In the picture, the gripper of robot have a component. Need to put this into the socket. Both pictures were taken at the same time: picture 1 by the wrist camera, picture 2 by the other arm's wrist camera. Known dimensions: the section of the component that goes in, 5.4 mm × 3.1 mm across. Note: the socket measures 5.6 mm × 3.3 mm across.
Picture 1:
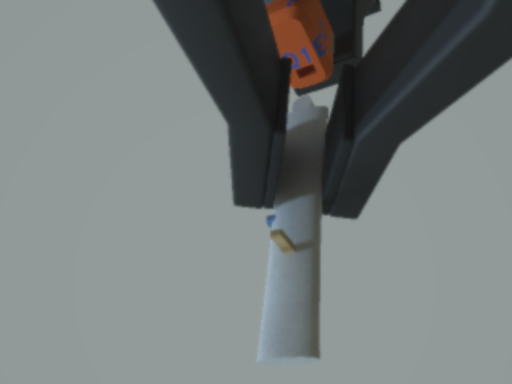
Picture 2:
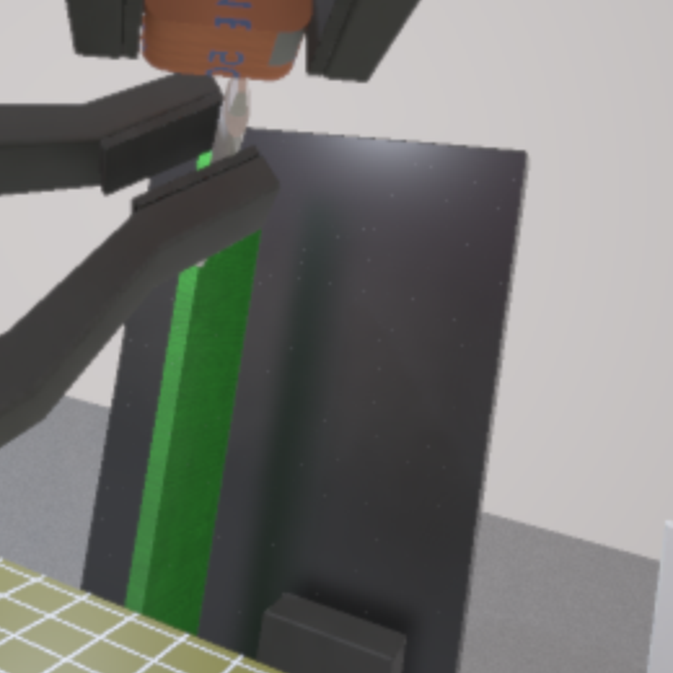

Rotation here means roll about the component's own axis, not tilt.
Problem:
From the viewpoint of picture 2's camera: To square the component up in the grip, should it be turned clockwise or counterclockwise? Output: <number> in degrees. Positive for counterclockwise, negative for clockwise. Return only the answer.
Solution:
+31
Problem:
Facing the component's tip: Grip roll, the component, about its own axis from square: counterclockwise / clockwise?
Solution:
Clockwise
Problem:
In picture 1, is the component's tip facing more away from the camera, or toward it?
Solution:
Away
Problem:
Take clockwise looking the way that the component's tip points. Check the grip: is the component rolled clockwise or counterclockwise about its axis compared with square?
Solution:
Counterclockwise
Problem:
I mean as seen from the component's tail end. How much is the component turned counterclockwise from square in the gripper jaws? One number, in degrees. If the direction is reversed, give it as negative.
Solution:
+31
